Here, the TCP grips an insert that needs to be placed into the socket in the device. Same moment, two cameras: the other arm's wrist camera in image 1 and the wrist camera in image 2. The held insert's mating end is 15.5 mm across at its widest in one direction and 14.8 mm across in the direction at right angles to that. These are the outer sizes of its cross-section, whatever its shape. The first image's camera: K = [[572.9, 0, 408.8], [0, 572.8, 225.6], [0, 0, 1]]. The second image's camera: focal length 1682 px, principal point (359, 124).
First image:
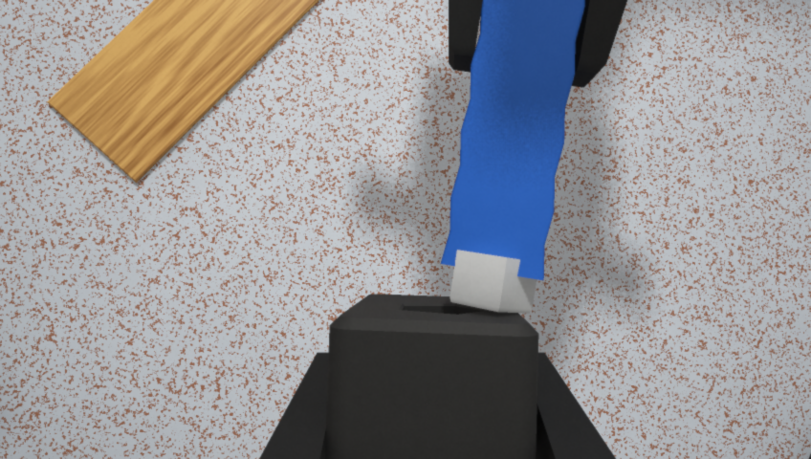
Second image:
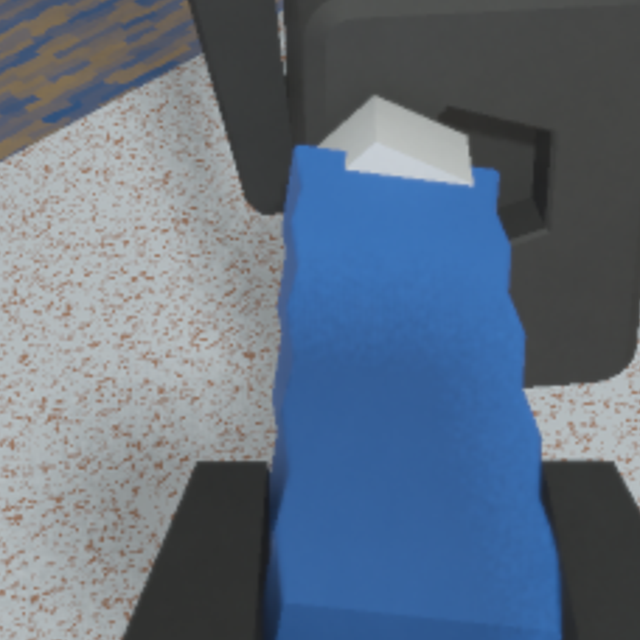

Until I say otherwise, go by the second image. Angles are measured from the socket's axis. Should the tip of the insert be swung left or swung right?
It should be swung left.
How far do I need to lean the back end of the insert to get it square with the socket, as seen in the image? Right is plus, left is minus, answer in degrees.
7°
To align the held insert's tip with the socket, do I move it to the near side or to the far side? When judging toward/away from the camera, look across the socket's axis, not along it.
Far side
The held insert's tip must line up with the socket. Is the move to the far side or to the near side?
Far side
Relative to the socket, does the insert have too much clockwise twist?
Yes.
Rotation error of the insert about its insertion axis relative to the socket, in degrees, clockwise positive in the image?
+8
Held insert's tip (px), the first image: (487, 306)
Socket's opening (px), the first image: (441, 307)
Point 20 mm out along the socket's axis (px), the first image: (444, 204)
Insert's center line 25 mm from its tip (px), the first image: (507, 173)
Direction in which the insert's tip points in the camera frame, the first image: [-0.15, 0.99, -0.02]
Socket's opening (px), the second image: (474, 188)
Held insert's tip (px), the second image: (387, 167)
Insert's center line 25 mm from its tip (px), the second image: (395, 321)
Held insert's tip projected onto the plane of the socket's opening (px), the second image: (386, 161)
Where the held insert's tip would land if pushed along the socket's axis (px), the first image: (487, 311)
